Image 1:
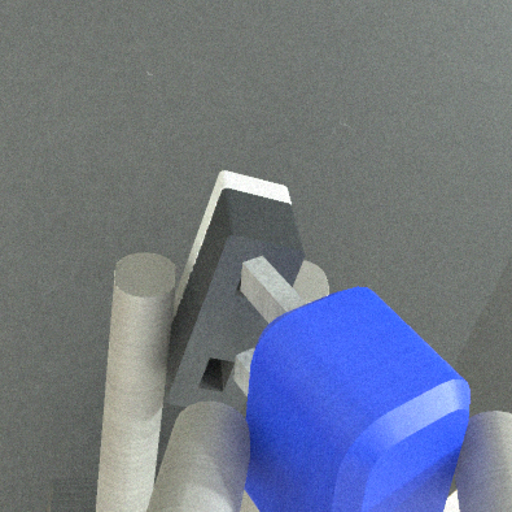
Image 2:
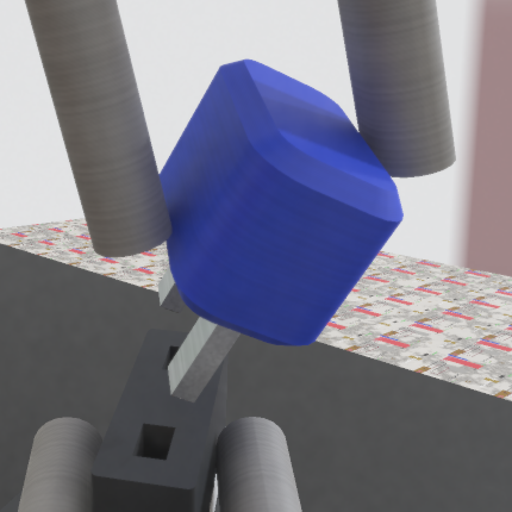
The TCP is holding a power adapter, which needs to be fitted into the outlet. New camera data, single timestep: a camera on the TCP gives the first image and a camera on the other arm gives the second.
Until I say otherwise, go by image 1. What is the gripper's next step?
Swing the power adapter's back end 25.0° to the left and 11.5° nearer to the camera, pivoting on its tip. Roll it 17.7° clockwise, as seen from its back end. Move the power adapter 2.4 mm to the left and 6.7 mm further from the camera. Then push it straight in.
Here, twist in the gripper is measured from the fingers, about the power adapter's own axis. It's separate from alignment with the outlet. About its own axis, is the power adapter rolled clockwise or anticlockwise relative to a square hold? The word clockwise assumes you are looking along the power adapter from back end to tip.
clockwise
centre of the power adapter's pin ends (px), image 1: [246, 318]
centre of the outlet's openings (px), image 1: [234, 329]
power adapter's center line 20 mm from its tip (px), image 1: [308, 392]
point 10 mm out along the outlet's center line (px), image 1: [238, 363]
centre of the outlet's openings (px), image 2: [168, 396]
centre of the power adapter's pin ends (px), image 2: [172, 340]
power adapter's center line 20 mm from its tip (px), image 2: [230, 250]
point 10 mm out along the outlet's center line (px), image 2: [168, 343]
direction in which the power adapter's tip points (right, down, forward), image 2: [-0.46, 0.81, 0.36]
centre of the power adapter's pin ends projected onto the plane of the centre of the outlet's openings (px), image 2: [172, 371]
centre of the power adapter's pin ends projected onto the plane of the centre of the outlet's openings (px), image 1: [243, 298]
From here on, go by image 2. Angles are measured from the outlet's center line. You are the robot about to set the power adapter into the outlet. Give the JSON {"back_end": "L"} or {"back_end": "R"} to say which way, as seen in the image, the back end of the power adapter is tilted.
{"back_end": "R"}
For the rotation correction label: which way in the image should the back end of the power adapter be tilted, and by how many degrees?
Left, 27.0°
